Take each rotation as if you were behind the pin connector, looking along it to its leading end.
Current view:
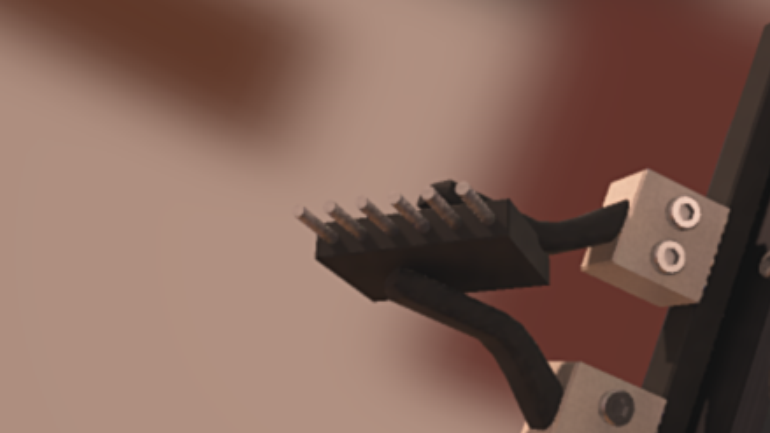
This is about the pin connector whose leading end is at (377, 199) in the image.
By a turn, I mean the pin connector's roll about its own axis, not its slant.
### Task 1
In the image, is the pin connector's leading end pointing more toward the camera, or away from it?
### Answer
toward

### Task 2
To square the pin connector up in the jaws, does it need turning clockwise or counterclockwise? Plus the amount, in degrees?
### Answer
21° counterclockwise
